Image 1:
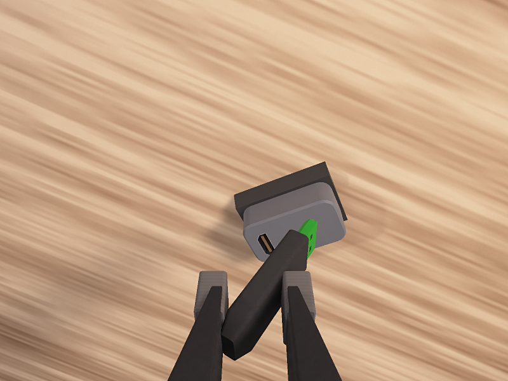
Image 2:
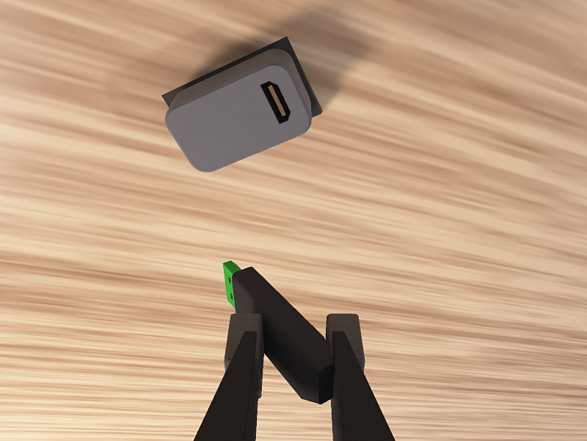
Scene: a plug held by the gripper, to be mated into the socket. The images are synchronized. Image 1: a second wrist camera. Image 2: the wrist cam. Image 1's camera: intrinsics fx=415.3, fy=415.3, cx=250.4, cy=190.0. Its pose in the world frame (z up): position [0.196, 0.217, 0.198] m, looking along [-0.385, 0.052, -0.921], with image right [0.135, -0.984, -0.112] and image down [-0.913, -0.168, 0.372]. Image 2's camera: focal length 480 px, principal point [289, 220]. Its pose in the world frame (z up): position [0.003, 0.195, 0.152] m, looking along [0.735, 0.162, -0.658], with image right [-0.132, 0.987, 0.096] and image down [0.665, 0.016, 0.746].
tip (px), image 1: [310, 232]
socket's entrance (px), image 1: [266, 245]
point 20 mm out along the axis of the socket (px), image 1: [267, 275]
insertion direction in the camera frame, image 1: [0.01, -0.58, 0.82]
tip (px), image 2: [231, 279]
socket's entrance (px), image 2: [277, 101]
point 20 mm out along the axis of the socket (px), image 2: [275, 127]
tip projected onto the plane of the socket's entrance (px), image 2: [242, 209]
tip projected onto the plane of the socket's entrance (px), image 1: [300, 172]
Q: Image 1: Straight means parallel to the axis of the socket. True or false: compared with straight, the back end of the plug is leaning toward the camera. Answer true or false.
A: false
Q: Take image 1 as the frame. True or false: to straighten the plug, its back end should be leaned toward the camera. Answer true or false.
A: true
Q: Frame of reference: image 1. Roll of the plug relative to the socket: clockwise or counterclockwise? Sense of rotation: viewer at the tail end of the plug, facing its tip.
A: clockwise
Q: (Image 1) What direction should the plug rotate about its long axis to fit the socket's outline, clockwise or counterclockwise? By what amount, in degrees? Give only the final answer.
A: counterclockwise, 24°
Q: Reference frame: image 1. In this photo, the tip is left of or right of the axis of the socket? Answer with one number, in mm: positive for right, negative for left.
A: 18.6
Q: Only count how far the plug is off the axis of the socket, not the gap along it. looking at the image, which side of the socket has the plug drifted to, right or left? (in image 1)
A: right
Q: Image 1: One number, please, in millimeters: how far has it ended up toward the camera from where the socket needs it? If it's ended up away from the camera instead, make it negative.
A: +40.7 mm
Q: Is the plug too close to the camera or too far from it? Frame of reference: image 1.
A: Too close
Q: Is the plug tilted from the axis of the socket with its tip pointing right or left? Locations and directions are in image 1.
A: right
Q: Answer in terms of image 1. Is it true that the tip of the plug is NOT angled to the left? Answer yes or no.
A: yes
